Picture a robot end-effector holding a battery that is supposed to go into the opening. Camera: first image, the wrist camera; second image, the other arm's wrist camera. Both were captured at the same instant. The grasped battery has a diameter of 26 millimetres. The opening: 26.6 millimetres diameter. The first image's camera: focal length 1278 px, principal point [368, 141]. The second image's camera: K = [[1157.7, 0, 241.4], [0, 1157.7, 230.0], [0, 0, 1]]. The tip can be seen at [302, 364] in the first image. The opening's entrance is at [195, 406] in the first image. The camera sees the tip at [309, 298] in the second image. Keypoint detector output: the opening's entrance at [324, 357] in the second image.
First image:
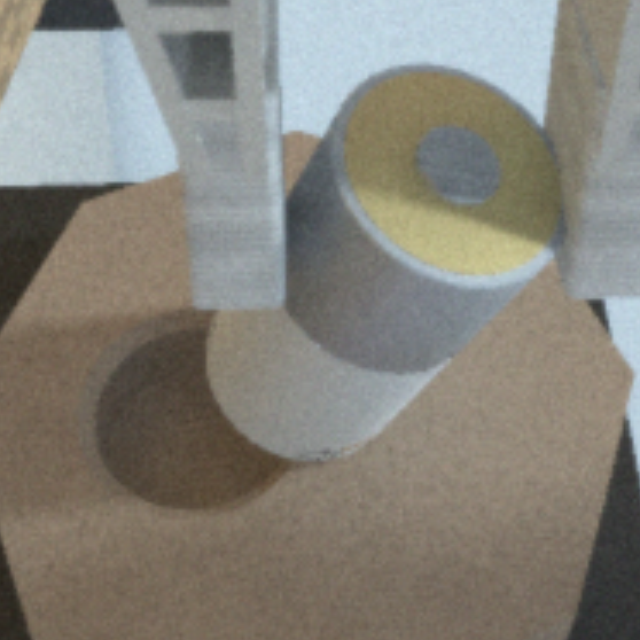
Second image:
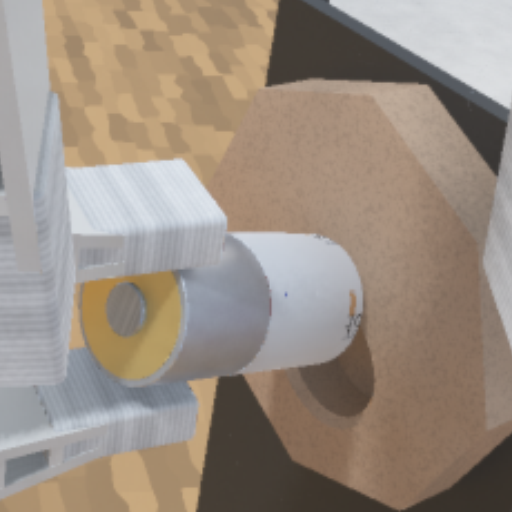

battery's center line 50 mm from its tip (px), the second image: [129, 309]
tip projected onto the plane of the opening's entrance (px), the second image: [326, 293]

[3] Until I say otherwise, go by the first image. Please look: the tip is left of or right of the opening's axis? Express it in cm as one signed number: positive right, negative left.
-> 1.43

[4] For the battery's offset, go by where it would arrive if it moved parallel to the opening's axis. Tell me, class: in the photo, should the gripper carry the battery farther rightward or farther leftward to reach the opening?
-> It should carry it farther leftward.
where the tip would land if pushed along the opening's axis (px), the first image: [303, 381]
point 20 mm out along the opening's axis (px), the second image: [245, 385]
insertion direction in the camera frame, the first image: [-0.02, 0.65, 0.76]

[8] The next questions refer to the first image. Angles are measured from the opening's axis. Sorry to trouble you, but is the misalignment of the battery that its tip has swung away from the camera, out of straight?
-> Yes

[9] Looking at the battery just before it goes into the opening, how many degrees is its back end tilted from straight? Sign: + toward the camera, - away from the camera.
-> +9°

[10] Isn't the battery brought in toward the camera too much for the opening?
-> No

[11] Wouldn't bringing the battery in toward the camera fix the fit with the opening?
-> Yes
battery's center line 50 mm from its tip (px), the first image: [455, 168]

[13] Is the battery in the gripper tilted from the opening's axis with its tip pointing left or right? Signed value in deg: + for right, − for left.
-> -18

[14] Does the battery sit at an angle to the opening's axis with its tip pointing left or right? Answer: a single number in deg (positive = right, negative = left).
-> -18
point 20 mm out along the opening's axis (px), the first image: [181, 324]
